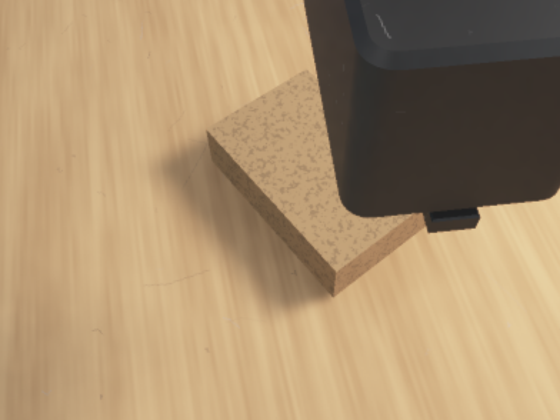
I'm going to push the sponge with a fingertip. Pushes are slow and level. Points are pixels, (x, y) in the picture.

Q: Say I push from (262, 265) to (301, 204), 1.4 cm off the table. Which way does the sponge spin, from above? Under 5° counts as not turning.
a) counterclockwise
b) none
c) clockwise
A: b

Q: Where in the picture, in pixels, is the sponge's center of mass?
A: (318, 175)

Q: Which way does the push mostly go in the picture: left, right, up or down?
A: up
